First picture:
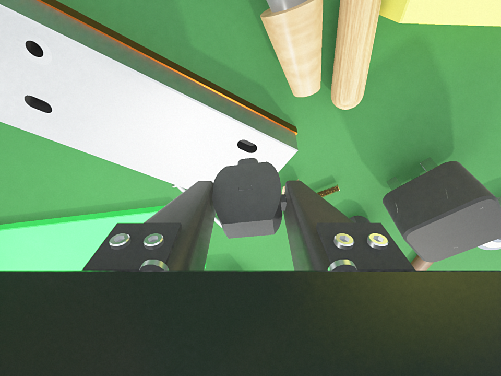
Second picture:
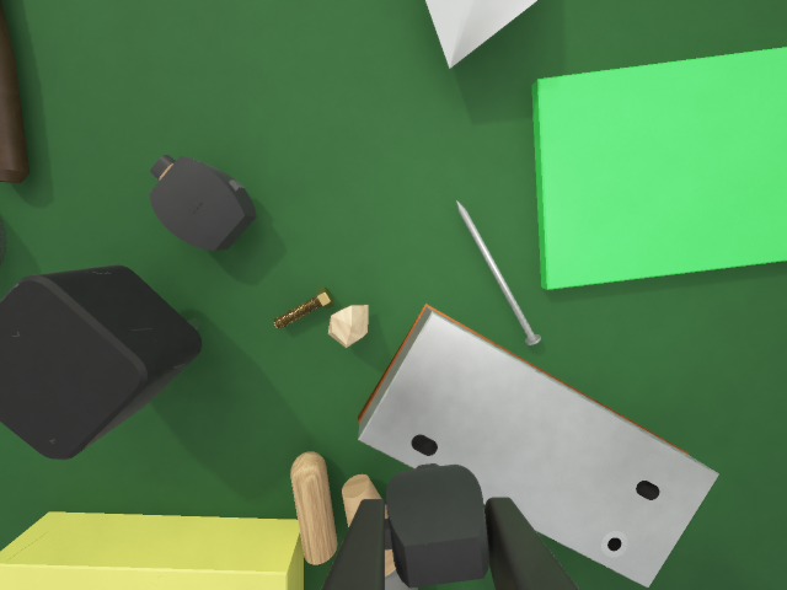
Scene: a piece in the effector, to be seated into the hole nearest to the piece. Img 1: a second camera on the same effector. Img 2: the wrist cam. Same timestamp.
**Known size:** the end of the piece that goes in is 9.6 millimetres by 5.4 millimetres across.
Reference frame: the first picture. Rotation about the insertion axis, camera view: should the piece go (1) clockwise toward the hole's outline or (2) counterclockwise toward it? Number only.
1

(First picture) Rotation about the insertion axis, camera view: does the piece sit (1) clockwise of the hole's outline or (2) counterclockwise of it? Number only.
2
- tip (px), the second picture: (427,471)

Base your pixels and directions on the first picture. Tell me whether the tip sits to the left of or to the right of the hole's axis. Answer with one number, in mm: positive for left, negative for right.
-0.7
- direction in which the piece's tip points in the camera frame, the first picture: [-0.02, -0.76, 0.65]

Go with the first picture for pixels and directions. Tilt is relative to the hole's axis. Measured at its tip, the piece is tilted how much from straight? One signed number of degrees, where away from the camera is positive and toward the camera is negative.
-1.9°

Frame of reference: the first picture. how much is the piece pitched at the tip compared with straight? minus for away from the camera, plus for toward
+1.9°

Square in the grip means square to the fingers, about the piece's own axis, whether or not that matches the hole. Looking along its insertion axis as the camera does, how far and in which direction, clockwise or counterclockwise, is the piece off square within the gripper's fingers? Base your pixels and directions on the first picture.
It's 7.7° counterclockwise off square in the fingers.
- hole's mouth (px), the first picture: (247,146)

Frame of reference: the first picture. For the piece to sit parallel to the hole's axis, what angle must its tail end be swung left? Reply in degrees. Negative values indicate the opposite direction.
3.0

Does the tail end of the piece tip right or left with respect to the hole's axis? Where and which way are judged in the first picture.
right
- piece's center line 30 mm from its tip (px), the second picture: (440,543)
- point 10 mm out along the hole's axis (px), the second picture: (428,461)
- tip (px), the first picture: (247,162)
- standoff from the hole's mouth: 13.4 mm
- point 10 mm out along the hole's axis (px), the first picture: (246,159)

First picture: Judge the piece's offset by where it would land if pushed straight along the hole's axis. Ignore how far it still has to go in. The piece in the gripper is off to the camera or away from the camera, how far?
To the camera, 1.6 mm.

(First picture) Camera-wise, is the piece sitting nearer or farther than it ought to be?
nearer
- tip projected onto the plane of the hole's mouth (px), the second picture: (422,449)
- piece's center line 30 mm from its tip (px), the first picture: (249,217)
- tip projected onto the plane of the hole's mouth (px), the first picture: (248,144)
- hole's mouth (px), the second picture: (424,445)

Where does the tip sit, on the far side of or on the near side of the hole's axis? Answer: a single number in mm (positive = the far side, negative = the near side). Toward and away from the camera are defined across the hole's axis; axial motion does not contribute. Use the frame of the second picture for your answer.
1.3

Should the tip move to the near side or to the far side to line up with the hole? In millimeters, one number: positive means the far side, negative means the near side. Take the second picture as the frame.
-1.3
